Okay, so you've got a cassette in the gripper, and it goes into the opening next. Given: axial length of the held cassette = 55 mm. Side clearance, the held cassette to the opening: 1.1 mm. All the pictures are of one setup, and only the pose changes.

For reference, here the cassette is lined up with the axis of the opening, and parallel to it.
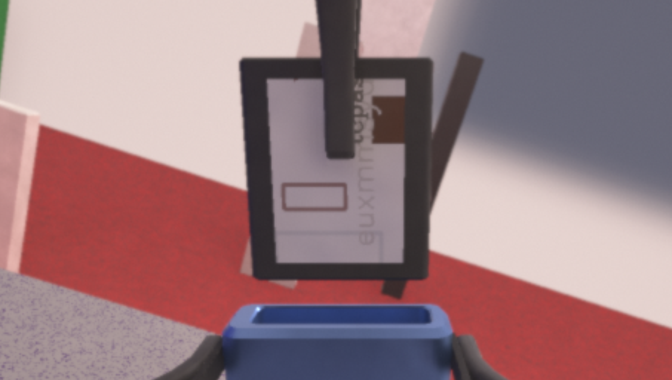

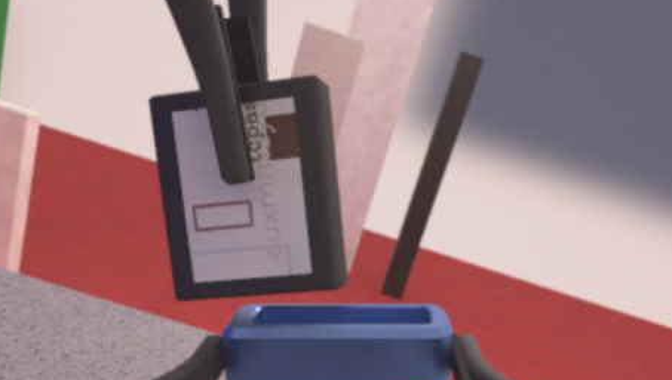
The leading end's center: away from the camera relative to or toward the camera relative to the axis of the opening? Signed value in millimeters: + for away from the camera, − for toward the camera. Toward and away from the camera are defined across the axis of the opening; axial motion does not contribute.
4.8

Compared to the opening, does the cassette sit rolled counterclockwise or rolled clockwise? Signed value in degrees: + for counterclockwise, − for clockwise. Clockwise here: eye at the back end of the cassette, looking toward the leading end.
-8

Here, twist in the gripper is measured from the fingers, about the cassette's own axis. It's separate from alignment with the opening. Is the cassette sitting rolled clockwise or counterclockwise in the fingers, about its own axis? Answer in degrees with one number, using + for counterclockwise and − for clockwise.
1

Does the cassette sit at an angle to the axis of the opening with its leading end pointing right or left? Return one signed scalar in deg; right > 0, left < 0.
4

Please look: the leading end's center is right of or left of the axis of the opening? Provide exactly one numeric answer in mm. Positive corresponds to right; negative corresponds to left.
-21.8

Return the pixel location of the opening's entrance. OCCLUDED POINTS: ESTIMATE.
(342, 314)

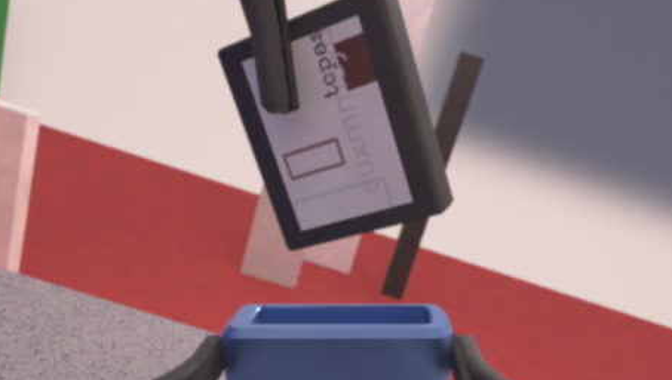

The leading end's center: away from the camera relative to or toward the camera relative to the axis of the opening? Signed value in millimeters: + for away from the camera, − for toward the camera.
3.5

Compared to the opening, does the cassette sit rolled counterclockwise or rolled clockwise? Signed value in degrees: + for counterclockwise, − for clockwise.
-19

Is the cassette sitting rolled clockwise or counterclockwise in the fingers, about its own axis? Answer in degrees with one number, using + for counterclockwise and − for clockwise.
29

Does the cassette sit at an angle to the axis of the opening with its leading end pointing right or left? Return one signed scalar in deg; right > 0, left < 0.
17

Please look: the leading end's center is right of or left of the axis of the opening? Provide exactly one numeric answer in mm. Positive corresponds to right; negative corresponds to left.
7.7

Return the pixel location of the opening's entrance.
(342, 314)

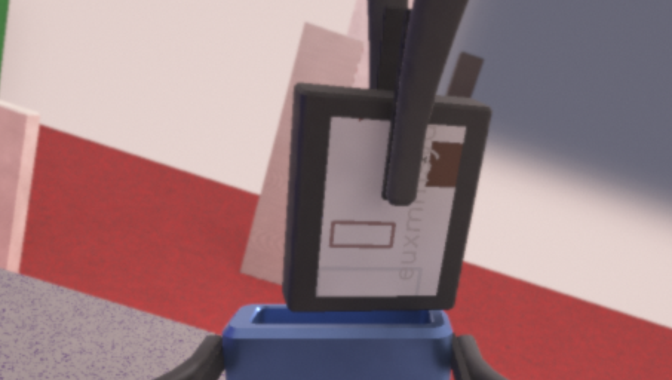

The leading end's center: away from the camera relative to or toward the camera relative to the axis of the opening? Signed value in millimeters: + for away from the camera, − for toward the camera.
-0.8

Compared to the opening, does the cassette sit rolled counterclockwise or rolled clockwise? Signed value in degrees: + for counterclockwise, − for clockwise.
16

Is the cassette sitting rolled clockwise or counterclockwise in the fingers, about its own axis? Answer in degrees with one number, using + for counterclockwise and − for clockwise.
0

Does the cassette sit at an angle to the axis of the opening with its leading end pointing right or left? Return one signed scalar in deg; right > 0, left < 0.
-7

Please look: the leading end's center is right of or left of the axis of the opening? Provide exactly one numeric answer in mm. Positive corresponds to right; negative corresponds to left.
7.3

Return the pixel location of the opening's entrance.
(342, 314)

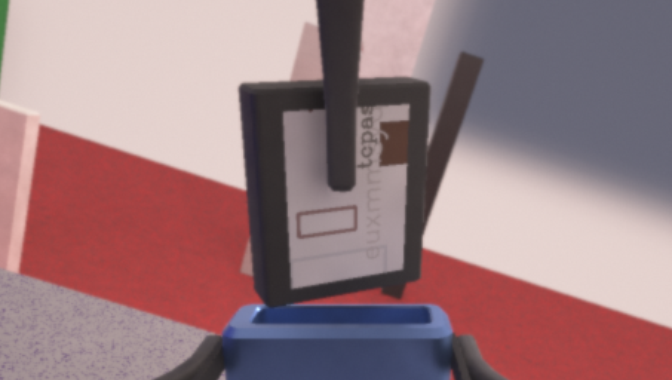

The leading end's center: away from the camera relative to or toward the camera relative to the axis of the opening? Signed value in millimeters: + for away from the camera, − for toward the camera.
6.2

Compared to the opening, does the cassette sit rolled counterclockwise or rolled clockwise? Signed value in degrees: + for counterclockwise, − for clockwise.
26

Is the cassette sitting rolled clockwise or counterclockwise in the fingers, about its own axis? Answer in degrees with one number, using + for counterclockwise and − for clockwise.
23

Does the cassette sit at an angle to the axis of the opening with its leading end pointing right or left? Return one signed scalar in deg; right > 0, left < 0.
-1

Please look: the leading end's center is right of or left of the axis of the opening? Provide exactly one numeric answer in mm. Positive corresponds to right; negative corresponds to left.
-0.6

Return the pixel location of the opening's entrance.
(342, 314)

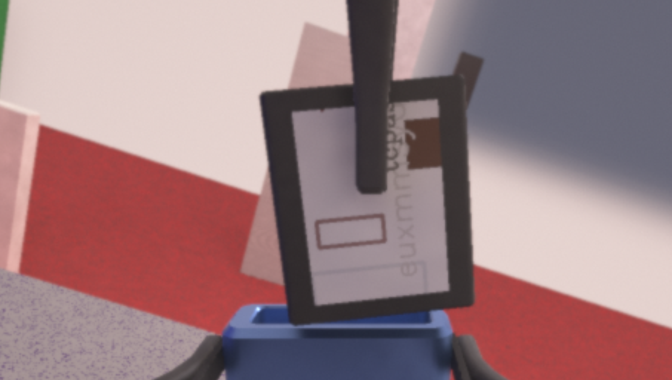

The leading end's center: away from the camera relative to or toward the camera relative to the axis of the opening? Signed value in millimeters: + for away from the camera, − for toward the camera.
-13.1

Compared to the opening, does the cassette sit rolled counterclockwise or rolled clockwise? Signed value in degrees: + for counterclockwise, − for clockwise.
6

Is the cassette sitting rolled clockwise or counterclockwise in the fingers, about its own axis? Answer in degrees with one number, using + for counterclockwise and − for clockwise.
8

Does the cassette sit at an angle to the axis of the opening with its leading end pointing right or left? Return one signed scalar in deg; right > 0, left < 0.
5

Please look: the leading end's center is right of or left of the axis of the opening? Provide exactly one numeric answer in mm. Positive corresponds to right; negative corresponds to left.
10.4

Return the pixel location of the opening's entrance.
(342, 314)

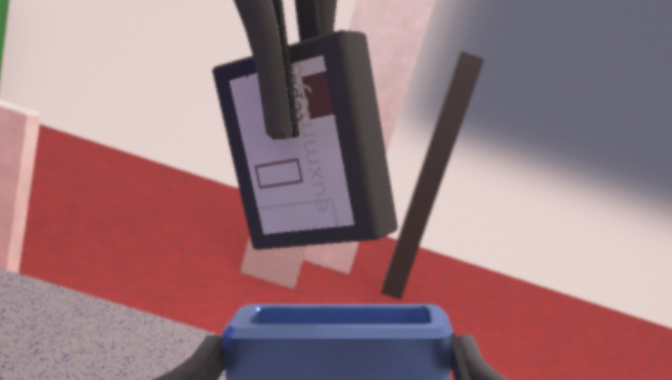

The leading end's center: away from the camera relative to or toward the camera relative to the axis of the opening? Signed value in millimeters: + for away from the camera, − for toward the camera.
22.3

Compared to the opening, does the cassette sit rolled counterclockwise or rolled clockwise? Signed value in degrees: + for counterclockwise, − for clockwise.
-29

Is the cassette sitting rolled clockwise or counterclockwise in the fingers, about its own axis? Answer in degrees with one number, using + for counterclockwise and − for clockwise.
0

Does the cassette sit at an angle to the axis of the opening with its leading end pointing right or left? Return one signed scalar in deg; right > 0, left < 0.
10

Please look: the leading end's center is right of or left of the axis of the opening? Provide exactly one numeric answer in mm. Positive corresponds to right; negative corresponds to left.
-5.0

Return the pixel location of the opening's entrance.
(342, 314)

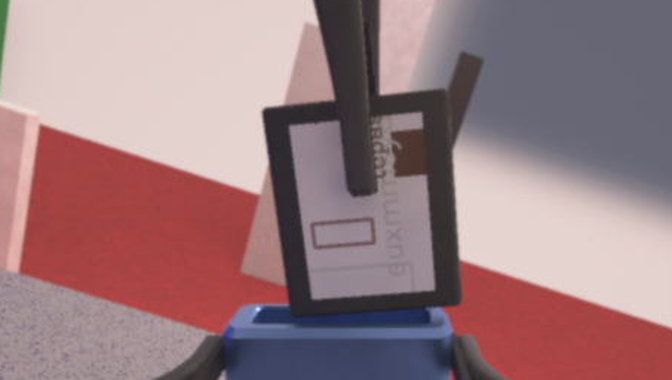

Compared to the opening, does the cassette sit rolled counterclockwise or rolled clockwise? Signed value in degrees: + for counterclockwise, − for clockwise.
-4

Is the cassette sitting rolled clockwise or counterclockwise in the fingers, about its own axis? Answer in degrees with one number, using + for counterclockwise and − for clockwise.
2

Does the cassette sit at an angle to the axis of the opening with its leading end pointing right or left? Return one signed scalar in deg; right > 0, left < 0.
5

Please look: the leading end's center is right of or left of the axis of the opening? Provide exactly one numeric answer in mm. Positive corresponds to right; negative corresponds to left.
9.6

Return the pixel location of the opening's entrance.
(342, 314)
